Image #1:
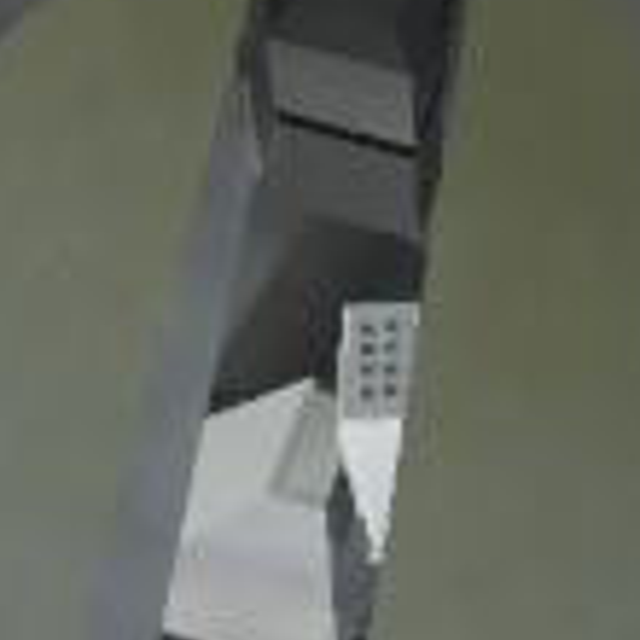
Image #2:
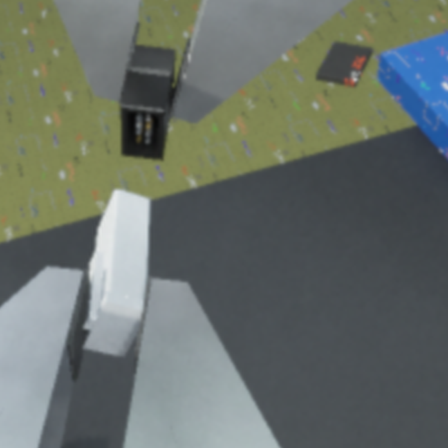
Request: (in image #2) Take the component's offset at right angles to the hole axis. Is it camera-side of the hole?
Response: Yes.

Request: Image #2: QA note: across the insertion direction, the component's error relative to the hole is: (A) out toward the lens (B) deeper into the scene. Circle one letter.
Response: A

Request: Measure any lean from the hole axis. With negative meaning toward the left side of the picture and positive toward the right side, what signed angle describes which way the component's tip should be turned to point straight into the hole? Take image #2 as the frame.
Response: +5°

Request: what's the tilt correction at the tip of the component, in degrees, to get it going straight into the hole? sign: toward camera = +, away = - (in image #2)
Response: +5°

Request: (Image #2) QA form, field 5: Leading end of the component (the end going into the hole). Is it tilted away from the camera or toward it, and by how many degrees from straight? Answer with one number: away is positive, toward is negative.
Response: 5°

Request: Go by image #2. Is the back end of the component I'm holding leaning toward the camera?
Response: Yes.

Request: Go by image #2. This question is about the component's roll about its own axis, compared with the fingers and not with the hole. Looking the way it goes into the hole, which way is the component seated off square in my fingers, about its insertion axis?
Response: Clockwise

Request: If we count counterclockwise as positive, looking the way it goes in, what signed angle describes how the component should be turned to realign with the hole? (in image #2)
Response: 19°

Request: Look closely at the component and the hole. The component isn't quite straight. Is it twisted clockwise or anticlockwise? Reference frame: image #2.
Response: clockwise
